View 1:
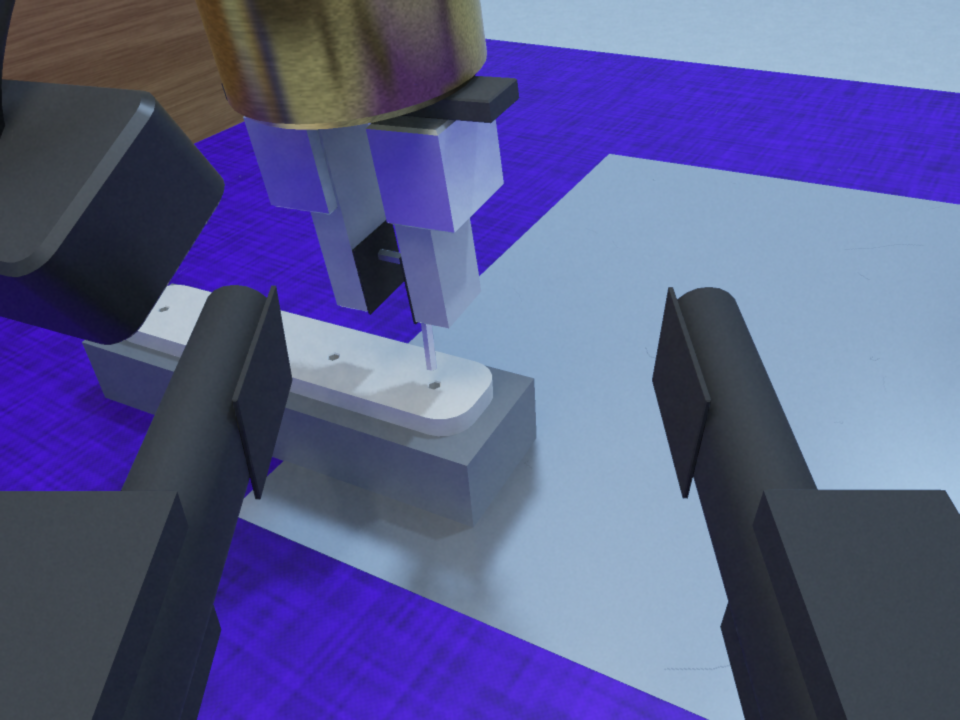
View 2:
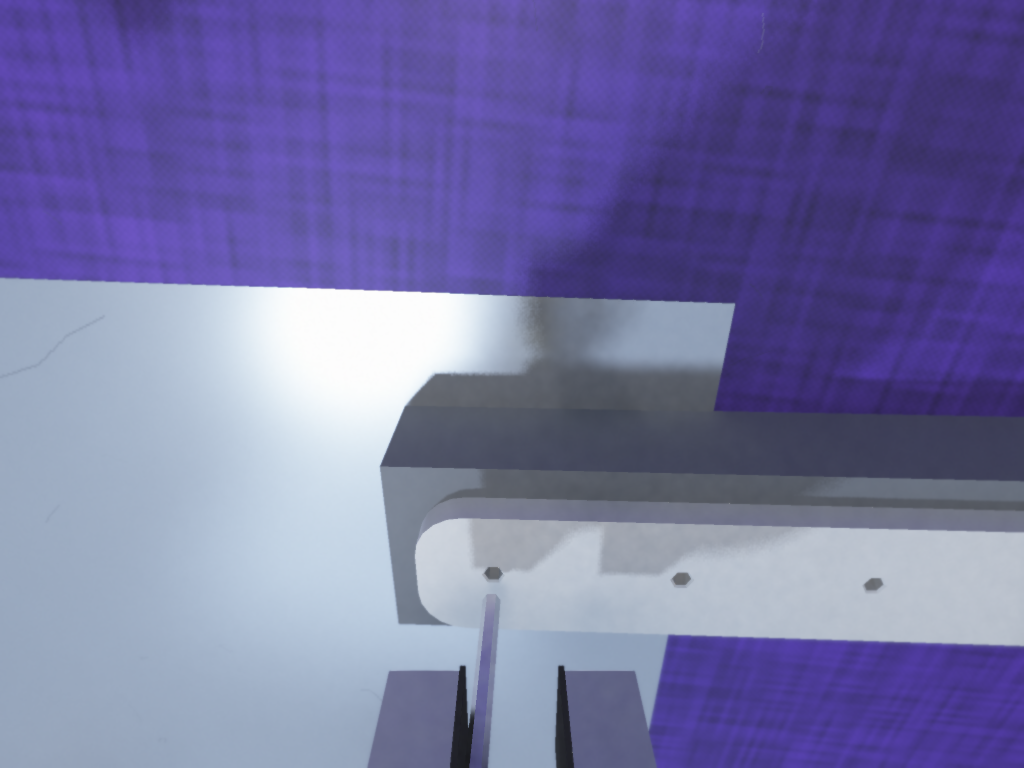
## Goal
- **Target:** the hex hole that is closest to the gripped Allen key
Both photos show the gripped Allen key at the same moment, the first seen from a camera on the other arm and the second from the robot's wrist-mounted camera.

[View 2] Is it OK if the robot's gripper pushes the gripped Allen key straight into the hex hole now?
Yes. It's lined up and straight, so push it straight in.
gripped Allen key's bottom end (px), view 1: (431, 367)
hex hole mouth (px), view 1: (434, 384)
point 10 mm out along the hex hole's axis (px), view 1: (431, 361)
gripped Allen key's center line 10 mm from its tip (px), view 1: (429, 344)
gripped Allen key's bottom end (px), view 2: (491, 598)
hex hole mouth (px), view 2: (493, 574)
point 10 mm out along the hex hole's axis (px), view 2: (490, 608)
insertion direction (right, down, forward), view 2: [0.04, -0.45, 0.89]
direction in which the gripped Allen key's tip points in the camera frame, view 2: [0.04, -0.46, 0.89]
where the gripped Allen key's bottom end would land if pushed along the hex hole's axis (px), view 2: (493, 574)
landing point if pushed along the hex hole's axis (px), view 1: (434, 384)
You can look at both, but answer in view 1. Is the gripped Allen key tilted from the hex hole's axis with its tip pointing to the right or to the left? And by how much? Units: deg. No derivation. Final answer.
0°
